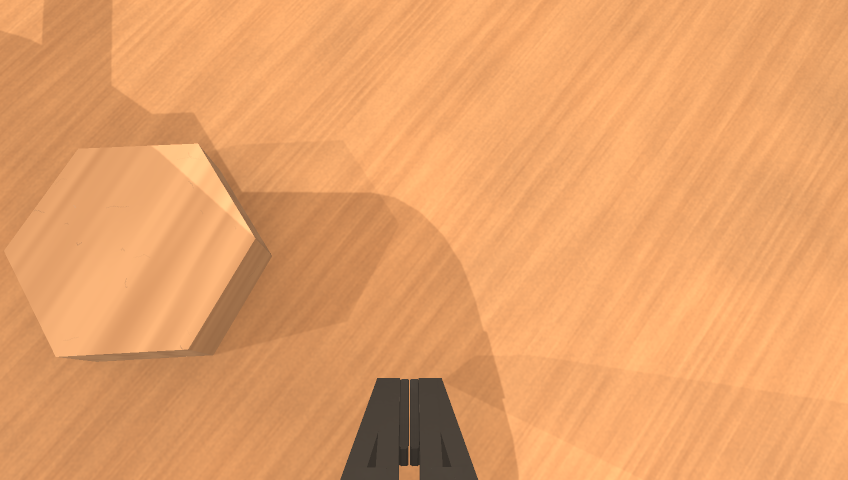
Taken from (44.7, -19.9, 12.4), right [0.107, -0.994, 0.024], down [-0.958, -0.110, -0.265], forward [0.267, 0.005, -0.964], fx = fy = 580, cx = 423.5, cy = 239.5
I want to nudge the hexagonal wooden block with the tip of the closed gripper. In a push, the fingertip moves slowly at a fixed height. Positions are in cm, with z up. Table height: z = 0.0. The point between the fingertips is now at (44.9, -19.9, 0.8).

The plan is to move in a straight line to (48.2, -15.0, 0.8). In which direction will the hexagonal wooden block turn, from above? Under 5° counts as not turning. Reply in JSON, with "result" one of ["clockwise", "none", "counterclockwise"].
{"result": "counterclockwise"}

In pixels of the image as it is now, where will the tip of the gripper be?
(193, 199)
